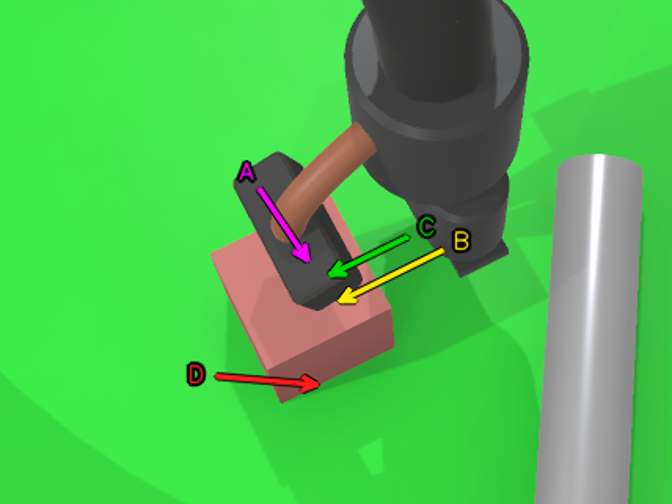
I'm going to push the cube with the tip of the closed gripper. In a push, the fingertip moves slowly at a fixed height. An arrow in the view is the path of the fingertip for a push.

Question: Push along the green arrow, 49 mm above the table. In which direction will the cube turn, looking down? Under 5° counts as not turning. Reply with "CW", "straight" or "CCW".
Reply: straight
